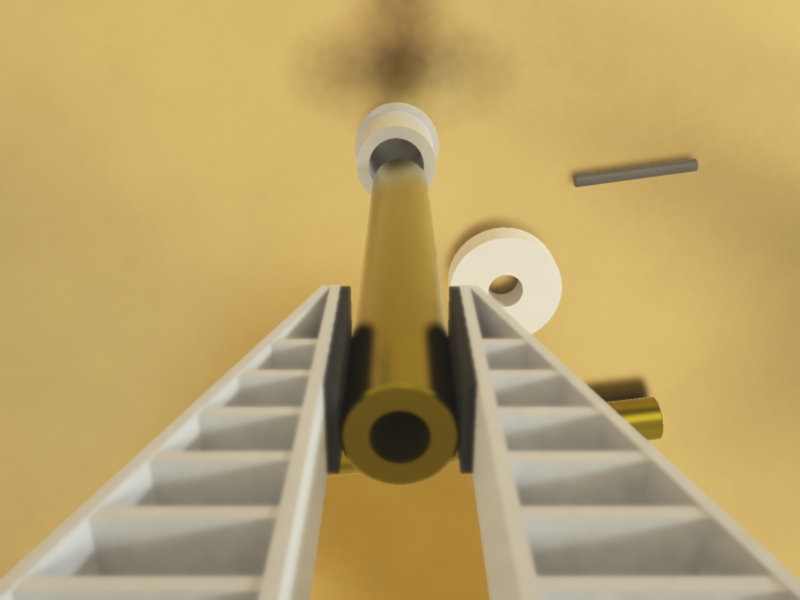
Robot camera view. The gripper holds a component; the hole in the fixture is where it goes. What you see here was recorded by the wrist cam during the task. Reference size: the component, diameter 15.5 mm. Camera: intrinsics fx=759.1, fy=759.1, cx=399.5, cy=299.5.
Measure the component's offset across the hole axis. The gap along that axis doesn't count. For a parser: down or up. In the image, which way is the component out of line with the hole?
down

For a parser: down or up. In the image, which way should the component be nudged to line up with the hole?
up

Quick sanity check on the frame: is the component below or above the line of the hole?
Below

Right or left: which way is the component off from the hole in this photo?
It's off to the right.
